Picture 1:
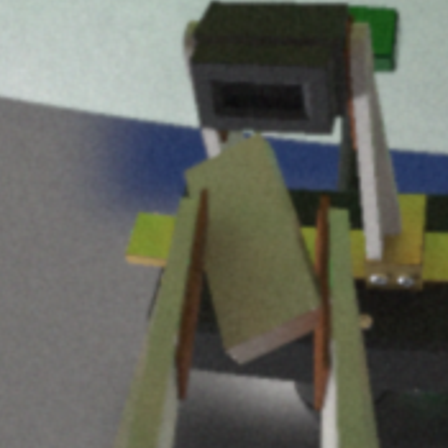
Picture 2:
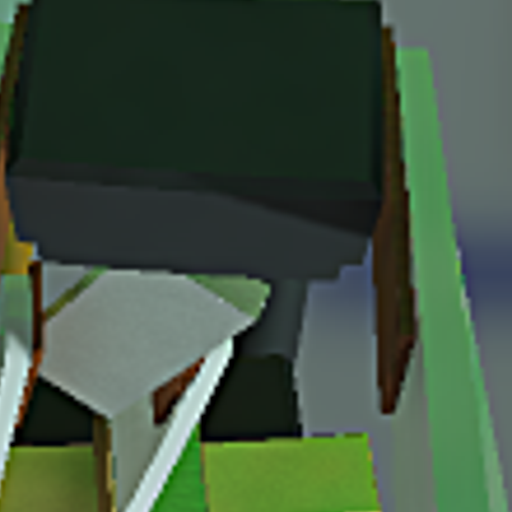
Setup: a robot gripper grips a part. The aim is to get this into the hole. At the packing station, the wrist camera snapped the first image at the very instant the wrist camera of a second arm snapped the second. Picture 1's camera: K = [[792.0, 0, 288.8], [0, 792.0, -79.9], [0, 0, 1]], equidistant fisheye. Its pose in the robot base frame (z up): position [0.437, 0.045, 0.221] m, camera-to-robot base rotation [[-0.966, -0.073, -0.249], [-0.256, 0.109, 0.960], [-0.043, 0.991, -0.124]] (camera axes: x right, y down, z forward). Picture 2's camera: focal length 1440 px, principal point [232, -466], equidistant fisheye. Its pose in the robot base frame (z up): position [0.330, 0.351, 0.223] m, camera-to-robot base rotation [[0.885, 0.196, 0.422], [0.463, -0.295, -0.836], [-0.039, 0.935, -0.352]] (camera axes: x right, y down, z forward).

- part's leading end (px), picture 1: [228, 159]
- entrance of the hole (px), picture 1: [260, 100]
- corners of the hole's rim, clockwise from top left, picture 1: [215, 84], [302, 88], [304, 115], [220, 111]
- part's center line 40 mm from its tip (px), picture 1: [275, 320]
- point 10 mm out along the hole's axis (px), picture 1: [249, 128]
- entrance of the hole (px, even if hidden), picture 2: [193, 196]
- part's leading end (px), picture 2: [205, 266]
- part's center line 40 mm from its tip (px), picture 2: [75, 367]
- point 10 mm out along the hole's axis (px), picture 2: [190, 232]
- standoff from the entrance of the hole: 20.2 mm
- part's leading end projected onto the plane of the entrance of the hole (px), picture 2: [211, 198]
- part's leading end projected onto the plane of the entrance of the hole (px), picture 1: [251, 100]

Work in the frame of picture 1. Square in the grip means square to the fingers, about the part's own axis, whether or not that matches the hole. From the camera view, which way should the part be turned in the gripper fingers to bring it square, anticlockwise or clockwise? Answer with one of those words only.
clockwise

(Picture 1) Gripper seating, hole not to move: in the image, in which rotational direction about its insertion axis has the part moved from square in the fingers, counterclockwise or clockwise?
Counterclockwise

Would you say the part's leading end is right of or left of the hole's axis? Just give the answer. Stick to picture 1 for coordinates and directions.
left

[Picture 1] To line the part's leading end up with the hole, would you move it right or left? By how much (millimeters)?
right, 1.7 mm

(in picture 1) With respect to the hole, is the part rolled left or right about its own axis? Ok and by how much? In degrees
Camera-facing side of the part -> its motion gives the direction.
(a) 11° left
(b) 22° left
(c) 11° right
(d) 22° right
b

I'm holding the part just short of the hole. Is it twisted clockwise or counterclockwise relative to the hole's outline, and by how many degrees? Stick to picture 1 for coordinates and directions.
Counterclockwise, 22 degrees.

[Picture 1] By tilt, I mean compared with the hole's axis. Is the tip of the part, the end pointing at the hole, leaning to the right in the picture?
No

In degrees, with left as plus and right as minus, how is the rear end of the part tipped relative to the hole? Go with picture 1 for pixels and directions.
-24°

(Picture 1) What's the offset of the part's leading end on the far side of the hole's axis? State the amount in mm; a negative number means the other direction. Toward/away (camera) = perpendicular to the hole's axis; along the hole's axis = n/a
0.9

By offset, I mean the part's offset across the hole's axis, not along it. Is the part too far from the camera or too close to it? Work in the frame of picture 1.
Too far from the camera, by 0.9 mm.

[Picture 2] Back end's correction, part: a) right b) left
a
